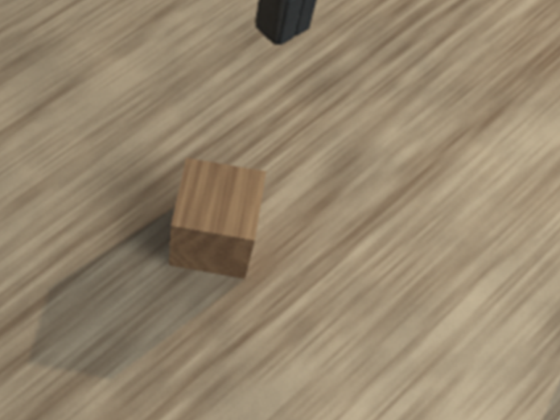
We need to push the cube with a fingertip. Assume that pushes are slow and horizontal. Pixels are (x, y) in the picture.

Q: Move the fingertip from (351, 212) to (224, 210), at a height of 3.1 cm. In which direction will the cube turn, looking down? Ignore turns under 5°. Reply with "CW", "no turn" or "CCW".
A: no turn
